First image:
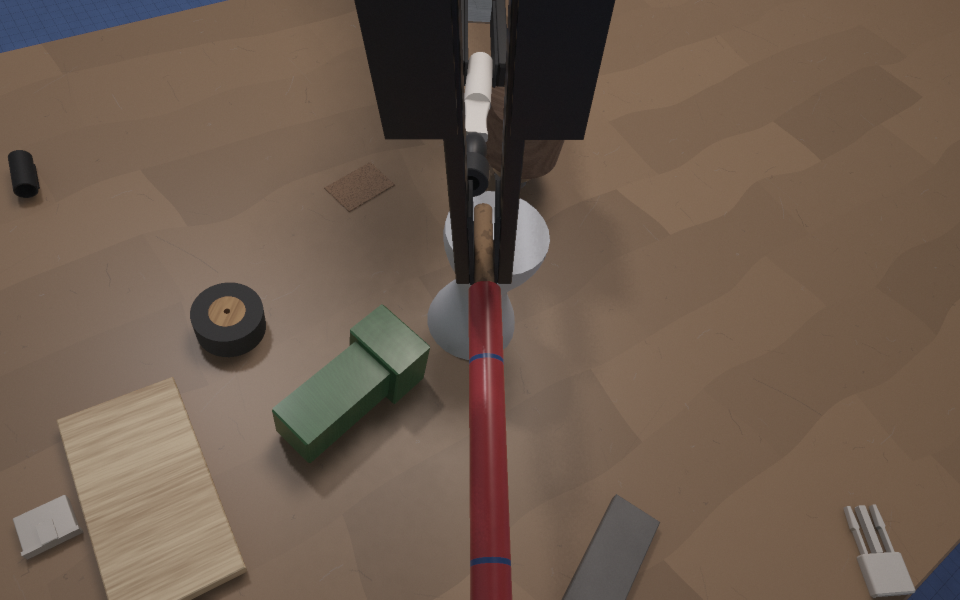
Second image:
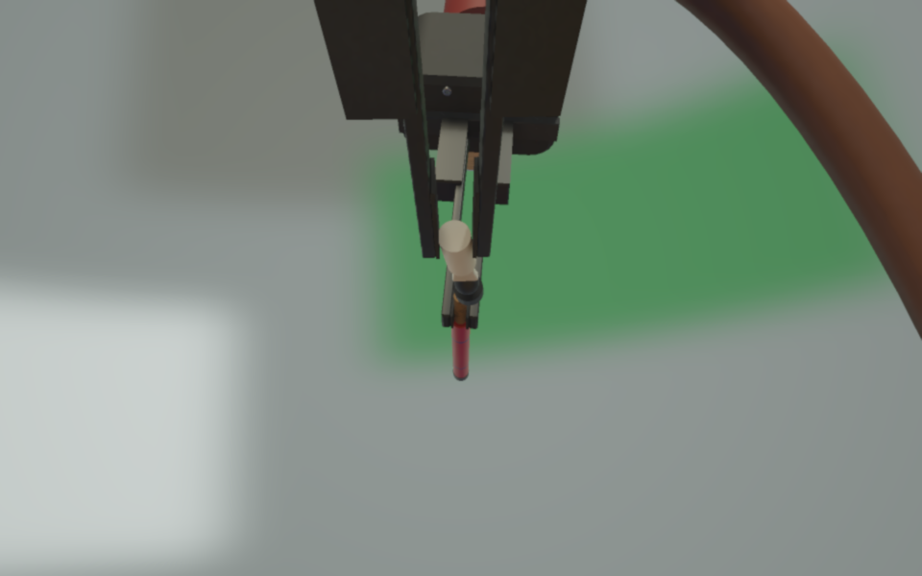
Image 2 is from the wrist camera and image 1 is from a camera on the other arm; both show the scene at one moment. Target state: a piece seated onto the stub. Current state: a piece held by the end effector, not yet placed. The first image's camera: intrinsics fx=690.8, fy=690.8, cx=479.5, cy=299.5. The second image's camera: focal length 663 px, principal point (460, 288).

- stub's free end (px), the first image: (483, 209)
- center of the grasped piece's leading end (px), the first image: (470, 183)
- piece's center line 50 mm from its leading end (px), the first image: (477, 99)
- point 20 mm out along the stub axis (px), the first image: (482, 162)
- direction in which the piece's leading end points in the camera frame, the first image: [-0.05, 0.74, -0.67]
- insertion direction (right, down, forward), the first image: [0.01, 0.84, -0.55]
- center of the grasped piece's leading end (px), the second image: (469, 291)
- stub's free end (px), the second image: (460, 295)
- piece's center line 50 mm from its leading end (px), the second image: (460, 259)
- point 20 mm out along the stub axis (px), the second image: (460, 278)
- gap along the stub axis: 13.7 mm
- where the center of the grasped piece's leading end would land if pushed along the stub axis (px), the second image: (469, 303)
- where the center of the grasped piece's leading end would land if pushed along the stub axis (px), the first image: (470, 215)
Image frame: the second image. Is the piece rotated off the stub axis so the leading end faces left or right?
right
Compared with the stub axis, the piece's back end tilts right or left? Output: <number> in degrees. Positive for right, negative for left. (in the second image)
-4
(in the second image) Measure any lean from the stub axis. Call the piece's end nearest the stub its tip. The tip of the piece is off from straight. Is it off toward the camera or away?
away
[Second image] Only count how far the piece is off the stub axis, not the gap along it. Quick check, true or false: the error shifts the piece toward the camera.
True
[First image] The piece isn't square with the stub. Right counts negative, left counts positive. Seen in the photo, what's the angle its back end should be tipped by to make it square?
3°
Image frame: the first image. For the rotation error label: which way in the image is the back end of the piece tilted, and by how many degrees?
Right, 3°
